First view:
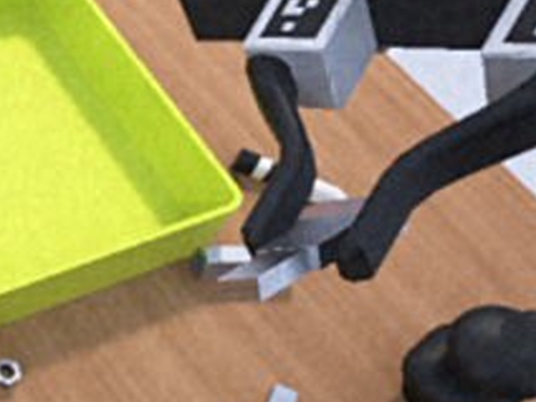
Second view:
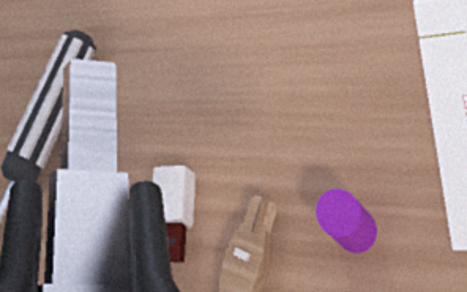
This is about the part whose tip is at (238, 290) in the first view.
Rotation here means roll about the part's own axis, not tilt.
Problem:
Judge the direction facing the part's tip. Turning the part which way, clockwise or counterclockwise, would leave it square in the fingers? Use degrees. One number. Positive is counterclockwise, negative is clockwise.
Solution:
-17

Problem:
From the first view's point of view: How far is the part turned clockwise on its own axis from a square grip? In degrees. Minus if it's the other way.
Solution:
-17

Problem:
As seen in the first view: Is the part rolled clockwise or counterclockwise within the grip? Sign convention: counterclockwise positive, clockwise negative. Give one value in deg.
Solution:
17
